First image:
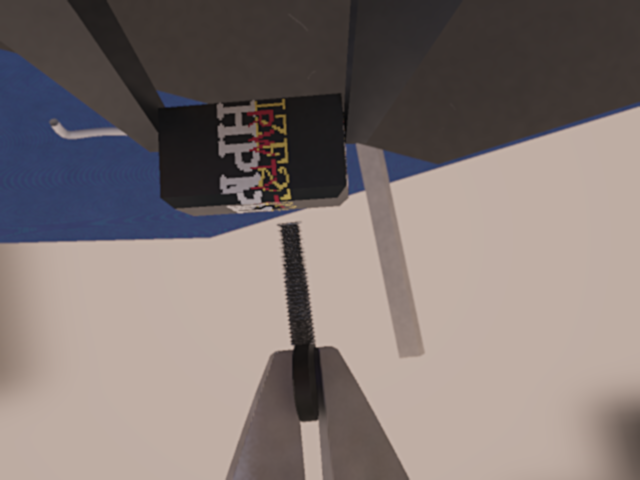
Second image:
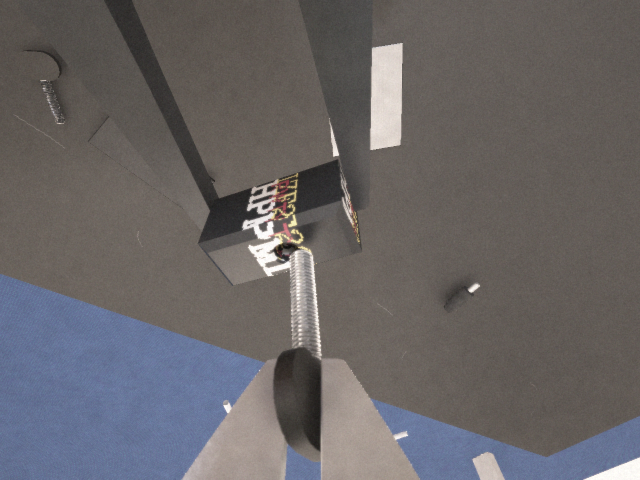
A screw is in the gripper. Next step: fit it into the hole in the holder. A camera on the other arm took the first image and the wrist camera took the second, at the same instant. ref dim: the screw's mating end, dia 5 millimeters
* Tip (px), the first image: (289, 222)
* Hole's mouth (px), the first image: (268, 207)
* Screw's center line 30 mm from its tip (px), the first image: (307, 380)
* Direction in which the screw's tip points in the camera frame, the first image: [-0.11, -0.99, -0.01]
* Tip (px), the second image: (301, 257)
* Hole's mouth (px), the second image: (287, 253)
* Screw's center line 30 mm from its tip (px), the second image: (309, 407)
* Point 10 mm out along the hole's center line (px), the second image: (283, 289)
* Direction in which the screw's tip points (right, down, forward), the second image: [-0.08, -0.71, 0.69]
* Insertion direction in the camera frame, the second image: [0.00, -0.67, 0.74]
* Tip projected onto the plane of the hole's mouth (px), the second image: (301, 246)
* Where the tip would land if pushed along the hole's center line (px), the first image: (288, 205)

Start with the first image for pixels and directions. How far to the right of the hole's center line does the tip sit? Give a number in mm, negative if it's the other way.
4

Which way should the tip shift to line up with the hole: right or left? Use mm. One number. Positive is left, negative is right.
4

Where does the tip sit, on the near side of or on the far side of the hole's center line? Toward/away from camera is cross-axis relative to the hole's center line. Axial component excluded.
Near side

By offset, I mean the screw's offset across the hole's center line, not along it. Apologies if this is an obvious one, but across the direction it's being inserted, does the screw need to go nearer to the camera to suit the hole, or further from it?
further

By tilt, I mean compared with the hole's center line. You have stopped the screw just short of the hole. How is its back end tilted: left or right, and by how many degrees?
Right, 4°

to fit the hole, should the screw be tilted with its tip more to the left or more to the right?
right

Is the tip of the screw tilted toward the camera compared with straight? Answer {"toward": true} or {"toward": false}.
{"toward": true}

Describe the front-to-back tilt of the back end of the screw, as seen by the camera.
Leaning away from the camera
